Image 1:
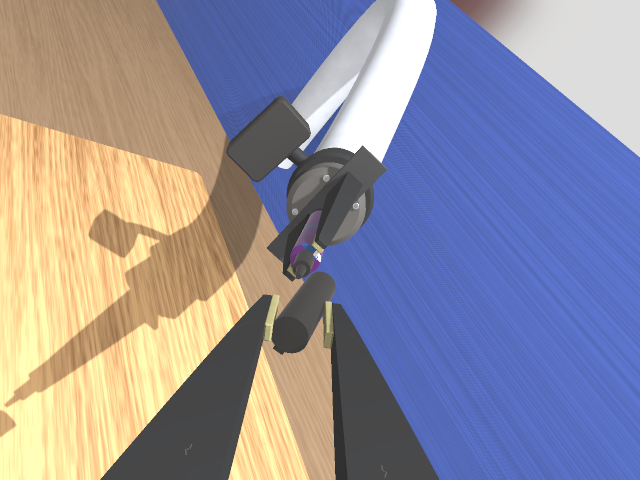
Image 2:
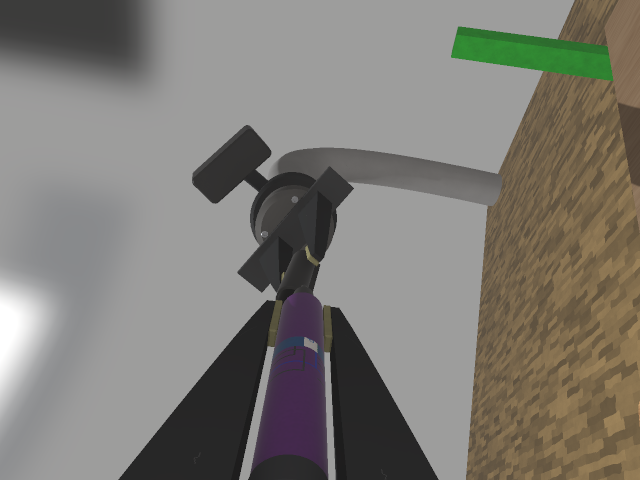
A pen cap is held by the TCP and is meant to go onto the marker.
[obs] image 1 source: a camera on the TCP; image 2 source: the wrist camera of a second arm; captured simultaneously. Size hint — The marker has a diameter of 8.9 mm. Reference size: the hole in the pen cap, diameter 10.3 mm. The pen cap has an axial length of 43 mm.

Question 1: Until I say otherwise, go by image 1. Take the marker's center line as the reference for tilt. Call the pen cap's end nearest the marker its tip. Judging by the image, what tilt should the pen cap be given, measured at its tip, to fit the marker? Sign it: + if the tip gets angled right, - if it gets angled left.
-8°
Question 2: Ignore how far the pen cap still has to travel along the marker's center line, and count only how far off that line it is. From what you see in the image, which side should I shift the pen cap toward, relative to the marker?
The left
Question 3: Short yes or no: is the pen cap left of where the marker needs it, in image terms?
No
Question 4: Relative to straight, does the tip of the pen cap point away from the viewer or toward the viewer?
toward
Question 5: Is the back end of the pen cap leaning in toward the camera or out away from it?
away
